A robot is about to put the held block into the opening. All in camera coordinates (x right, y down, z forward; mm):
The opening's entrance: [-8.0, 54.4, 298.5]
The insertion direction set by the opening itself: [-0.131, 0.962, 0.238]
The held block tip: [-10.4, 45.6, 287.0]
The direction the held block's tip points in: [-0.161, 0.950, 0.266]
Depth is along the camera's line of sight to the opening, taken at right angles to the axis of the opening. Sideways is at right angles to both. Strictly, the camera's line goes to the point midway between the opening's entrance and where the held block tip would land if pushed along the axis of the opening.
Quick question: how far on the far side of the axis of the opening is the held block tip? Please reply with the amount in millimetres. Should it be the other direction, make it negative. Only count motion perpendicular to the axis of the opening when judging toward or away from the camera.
-9
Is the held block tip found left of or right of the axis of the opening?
left
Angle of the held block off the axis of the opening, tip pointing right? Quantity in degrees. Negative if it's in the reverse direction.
-2
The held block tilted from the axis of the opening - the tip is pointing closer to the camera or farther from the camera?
farther
